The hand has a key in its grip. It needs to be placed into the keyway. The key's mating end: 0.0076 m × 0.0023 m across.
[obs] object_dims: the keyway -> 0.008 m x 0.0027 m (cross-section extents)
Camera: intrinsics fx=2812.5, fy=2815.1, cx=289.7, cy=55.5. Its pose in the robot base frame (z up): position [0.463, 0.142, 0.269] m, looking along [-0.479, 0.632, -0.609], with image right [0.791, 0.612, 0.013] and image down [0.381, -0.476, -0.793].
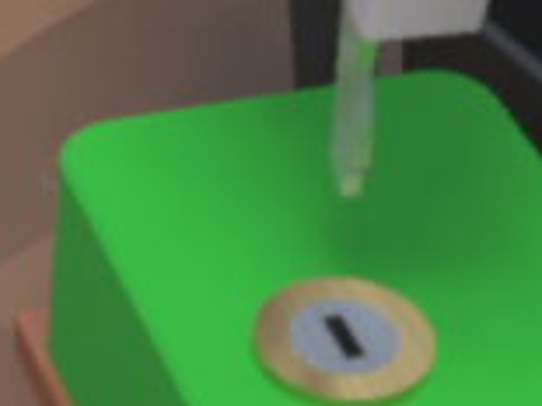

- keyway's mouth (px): (343, 336)
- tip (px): (347, 189)
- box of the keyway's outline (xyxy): [320, 313, 367, 360]
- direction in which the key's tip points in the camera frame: [-0.06, 0.81, 0.58]
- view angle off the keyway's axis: 49°
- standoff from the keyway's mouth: 14 mm
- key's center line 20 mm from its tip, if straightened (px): (367, 54)
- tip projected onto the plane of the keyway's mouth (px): (334, 279)
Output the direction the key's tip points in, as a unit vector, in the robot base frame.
[-0.01, -0.05, -1.00]
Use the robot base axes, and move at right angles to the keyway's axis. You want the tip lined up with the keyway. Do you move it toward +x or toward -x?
+x
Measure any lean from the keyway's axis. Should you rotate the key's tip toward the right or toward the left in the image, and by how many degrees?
Toward the left, 3°
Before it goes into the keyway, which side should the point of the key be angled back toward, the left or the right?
It should be angled back toward the left.
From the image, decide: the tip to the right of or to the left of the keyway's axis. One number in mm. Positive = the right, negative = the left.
-2
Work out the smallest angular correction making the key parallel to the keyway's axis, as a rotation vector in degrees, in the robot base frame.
[-2, 2, 0]
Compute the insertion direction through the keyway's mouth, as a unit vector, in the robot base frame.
[-0.05, -0.09, -1.00]
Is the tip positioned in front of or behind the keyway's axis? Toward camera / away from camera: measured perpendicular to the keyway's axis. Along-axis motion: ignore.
behind
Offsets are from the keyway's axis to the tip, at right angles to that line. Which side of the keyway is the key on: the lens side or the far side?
the far side
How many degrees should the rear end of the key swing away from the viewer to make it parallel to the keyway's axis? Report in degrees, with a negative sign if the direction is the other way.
0
